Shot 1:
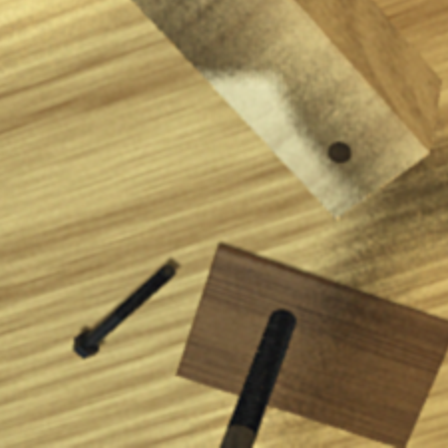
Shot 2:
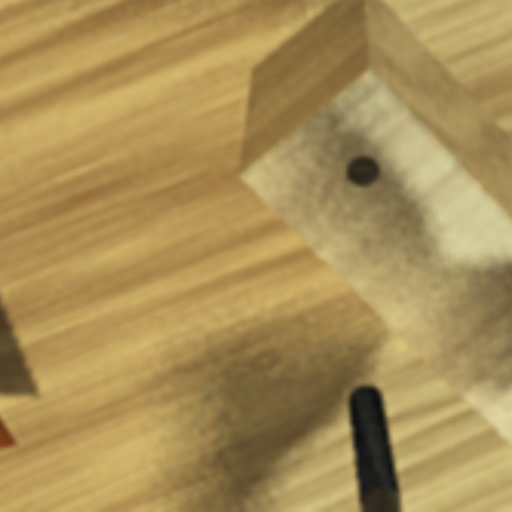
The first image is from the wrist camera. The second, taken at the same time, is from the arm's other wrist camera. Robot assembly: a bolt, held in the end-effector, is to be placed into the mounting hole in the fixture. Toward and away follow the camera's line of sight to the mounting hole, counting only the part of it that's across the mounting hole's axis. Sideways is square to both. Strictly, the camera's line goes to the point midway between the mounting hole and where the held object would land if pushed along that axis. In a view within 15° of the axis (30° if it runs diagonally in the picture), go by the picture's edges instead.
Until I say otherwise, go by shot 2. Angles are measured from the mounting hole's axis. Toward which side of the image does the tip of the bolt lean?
Left
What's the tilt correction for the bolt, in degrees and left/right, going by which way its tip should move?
3° right
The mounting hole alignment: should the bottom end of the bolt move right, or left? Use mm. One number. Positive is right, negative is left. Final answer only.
0.9
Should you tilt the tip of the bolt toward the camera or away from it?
toward
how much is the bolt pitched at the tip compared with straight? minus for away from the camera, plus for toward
-8°
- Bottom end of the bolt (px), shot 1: [283, 318]
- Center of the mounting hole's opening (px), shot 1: [339, 152]
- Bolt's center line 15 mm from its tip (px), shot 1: [238, 441]
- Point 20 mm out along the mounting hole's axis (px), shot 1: [311, 225]
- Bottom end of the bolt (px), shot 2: [365, 401]
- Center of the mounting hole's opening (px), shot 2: [363, 171]
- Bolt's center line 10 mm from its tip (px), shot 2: [375, 470]
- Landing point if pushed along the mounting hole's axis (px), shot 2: [355, 171]
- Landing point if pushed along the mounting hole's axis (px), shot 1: [345, 152]
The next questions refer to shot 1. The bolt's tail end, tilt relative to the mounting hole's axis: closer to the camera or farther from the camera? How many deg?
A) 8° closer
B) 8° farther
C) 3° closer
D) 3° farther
B
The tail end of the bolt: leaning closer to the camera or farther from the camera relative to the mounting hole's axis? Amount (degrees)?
Farther, 8°
